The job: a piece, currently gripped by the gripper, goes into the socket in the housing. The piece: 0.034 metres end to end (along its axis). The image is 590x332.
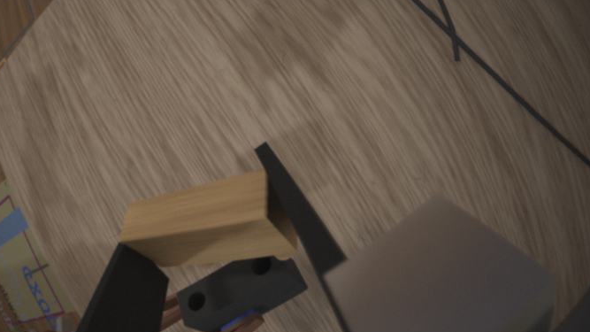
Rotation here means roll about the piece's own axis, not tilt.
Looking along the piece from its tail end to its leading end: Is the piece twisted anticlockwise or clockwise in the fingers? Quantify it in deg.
Clockwise, 26°
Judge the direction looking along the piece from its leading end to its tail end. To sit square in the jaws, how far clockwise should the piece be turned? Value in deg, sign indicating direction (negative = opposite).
26
